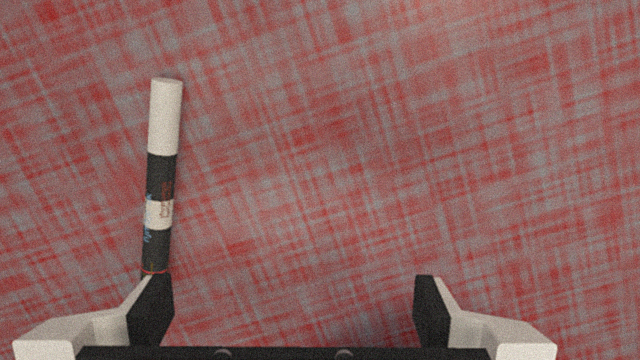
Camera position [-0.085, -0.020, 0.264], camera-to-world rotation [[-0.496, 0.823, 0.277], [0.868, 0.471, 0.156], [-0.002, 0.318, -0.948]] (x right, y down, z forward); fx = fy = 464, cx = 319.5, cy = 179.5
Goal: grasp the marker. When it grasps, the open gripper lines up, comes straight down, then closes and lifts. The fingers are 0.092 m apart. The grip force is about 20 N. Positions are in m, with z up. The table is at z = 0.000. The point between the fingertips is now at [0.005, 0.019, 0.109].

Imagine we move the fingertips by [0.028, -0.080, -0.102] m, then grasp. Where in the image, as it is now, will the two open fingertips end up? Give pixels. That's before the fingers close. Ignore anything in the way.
[79, 174] and [238, 175]

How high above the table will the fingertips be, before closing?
0.007 m

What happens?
It's held firmly, and lifts cleanly.

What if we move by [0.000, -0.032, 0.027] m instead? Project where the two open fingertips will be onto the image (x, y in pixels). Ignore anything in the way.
[53, 297] and [344, 299]

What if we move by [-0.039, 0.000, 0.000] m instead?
[217, 212] and [472, 213]

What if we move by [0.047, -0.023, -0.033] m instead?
[110, 310] and [304, 311]
